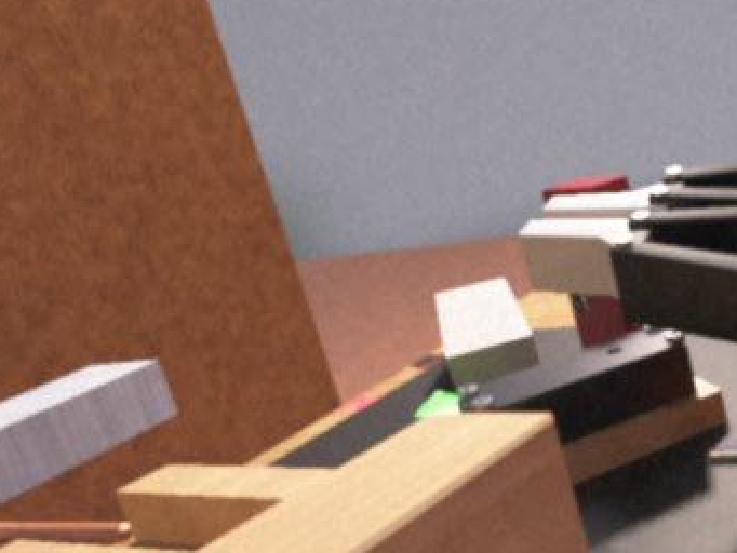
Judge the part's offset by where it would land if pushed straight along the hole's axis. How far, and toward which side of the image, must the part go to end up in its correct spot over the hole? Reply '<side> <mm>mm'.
right 6.6mm

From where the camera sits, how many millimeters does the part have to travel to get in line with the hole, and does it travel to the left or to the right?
6.6 mm, to the right

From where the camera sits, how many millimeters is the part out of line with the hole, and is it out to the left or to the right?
6.6 mm, to the left
